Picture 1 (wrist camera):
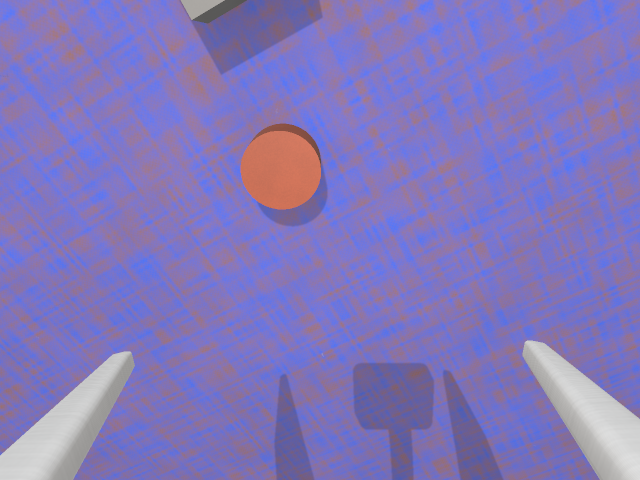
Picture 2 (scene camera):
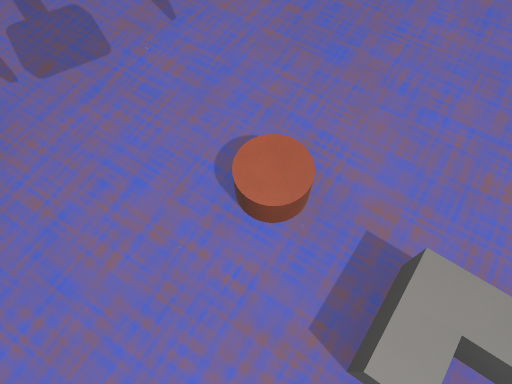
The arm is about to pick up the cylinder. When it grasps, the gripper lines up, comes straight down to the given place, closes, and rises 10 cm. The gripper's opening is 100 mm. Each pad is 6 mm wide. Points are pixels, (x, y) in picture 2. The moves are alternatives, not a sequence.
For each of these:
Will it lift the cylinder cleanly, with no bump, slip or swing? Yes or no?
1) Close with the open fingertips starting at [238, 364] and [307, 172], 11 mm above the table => No
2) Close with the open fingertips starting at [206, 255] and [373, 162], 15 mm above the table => No
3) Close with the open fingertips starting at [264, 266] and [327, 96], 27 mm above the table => No
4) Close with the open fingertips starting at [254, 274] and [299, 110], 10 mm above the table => Yes
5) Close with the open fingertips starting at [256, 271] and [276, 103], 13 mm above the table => Yes
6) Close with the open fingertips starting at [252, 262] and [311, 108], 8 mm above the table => Yes
